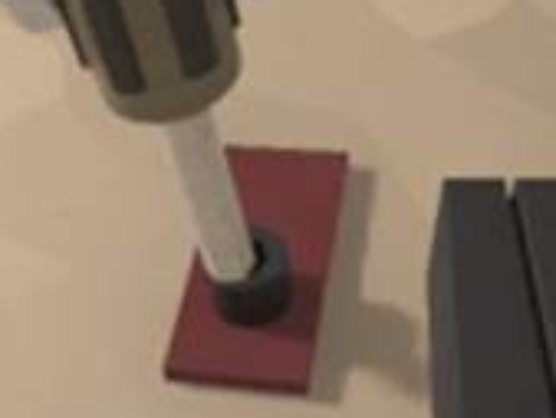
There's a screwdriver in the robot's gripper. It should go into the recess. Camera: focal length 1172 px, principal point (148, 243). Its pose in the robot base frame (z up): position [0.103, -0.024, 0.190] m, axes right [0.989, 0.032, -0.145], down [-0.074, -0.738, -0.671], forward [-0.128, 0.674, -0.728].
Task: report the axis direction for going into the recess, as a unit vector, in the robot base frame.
[0.00, 0.00, -1.00]

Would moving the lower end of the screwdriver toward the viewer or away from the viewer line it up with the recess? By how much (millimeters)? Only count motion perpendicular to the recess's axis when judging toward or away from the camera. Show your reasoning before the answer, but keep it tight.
Lower end at (231, 266), recess at (246, 256)
Gap along the axis ≈ 4.9 mm
Pushed straight in, it lands at (233, 282)
Its miss has a component of 24.5 px toward the viewer
Scale that way ≈ 3.85 px/mm
Offset = 24.5 / 3.85 = 6.4 mm
So: away, 6.4 mm

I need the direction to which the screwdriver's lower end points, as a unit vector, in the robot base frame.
[0.11, 0.00, -0.99]

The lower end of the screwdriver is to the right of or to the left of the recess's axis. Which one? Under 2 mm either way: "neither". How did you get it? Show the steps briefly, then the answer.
Lower end at (231, 266), recess at (246, 256)
Gap along the axis ≈ 4.9 mm
Pushed straight in, it lands at (233, 282)
Its miss has a component of 16.0 px to the left
Scale that way ≈ 5.13 px/mm
Offset = 16.0 / 5.13 = 3.1 mm
So: left

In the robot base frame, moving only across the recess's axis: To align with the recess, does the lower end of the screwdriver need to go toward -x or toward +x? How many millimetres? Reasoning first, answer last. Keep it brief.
Move to the right ≈ 3.1 mm, along [1.00, 0.08, 0.00]
Move away from the viewer ≈ 6.4 mm, along [-0.08, 1.00, 0.00]
x: 3.1 × 1.0 + 6.4 × -0.08 = 2.6 mm
So: +x, 2.6 mm

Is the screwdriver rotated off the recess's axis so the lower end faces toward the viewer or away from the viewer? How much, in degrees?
toward, 1°

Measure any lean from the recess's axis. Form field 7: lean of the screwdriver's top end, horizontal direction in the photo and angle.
Left, 6°

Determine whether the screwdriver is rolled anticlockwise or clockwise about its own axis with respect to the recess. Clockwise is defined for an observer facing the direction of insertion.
anticlockwise

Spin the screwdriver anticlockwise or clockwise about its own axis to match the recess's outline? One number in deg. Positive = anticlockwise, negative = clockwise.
-11

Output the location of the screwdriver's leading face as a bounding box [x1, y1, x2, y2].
[211, 251, 250, 281]

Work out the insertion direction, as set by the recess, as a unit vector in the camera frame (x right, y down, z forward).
[0.14, 0.67, 0.73]

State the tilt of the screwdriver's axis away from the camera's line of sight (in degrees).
43°

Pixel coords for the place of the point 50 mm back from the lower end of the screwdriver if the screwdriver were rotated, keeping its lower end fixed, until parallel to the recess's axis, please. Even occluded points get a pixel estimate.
(201, 60)

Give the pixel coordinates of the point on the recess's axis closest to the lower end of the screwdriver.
(243, 239)
